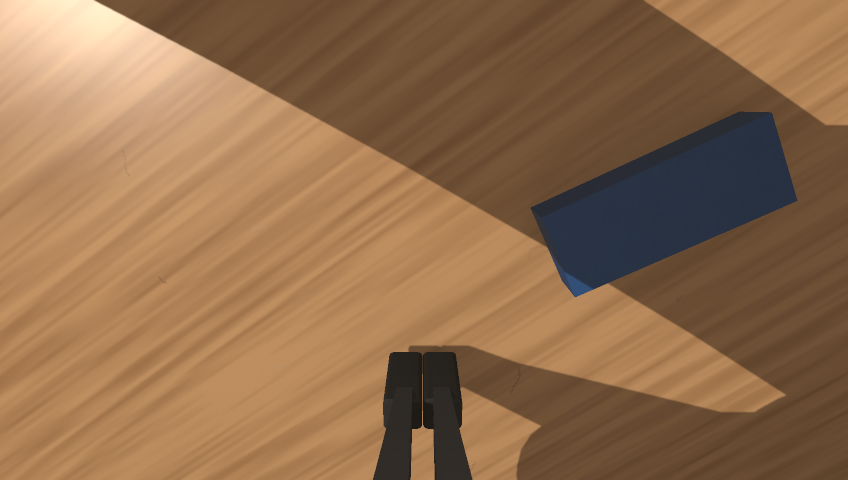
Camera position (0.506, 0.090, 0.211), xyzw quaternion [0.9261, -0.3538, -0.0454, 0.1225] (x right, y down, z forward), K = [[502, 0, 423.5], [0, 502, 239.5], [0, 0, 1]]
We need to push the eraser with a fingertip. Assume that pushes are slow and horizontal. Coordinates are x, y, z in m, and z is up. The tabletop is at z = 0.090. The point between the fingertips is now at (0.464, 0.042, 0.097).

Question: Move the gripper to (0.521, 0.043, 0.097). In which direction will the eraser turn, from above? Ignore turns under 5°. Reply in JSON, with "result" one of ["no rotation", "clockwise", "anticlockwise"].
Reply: {"result": "clockwise"}
